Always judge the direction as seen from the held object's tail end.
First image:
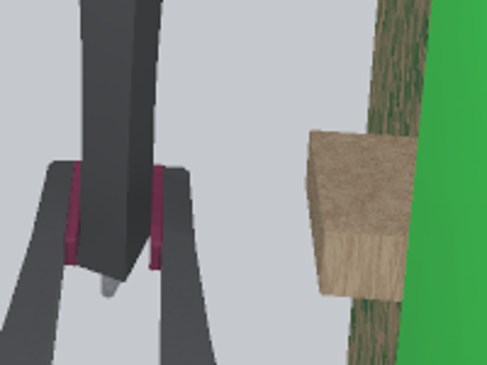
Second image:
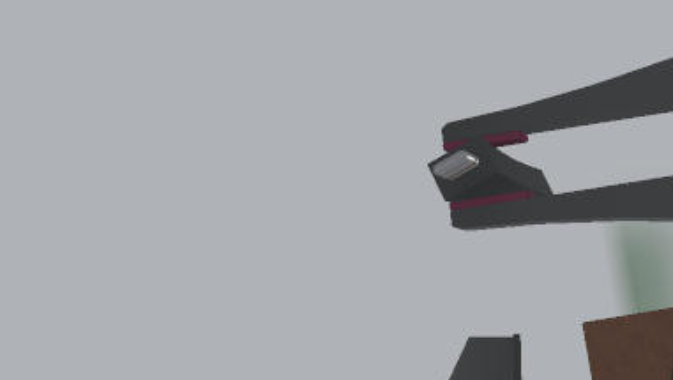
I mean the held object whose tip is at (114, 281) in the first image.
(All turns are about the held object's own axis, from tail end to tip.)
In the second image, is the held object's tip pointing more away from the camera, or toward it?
Toward
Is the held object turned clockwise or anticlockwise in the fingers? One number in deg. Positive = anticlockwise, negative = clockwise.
-20.1
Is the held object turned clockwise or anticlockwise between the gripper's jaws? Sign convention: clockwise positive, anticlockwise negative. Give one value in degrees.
20.1
